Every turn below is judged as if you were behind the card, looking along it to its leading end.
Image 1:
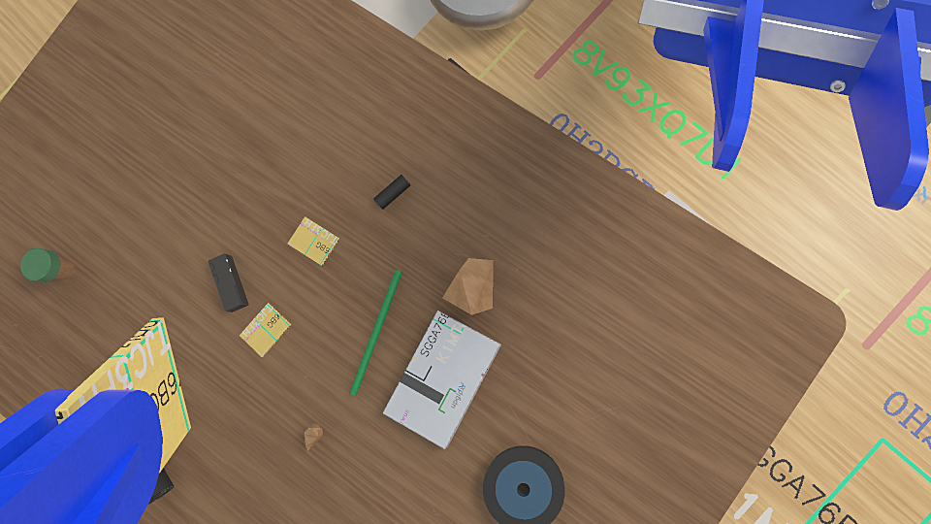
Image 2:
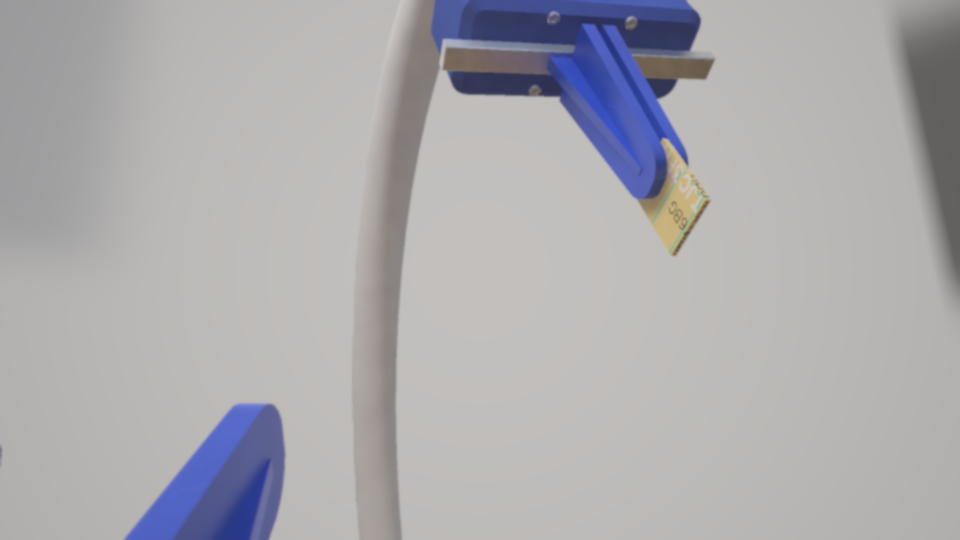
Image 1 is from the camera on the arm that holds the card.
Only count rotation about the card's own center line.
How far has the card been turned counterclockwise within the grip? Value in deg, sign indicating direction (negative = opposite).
5
